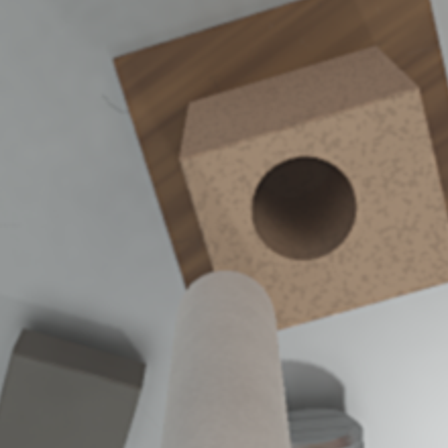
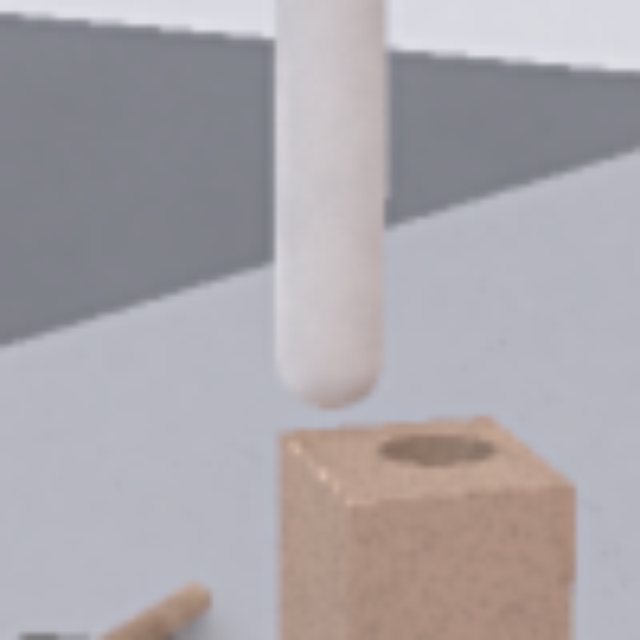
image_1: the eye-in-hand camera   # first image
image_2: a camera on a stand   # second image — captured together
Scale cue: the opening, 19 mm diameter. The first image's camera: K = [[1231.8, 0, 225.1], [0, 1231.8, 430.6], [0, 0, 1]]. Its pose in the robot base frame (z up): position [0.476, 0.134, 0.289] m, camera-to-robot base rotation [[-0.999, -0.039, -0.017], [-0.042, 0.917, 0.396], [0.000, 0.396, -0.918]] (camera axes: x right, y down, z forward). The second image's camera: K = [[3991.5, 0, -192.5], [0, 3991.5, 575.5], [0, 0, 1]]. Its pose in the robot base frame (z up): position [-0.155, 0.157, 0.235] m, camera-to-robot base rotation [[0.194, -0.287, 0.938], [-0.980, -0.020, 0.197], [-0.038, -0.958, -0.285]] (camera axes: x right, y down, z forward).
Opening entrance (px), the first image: (303, 209)
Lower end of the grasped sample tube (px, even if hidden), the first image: (225, 305)
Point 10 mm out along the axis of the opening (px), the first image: (307, 222)
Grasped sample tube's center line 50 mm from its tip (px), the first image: (225, 411)
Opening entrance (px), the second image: (436, 450)
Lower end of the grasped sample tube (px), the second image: (330, 407)
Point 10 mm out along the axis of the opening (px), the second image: (436, 388)
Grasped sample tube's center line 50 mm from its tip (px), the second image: (330, 99)
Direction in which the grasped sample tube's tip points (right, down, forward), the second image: [0.04, 0.96, 0.29]
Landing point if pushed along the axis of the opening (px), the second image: (330, 427)
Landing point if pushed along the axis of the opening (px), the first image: (225, 300)
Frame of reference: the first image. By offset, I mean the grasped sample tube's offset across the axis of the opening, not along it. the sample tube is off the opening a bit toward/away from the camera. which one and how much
away, 15.1 mm
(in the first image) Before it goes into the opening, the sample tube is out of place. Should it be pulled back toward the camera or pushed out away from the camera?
Pulled back
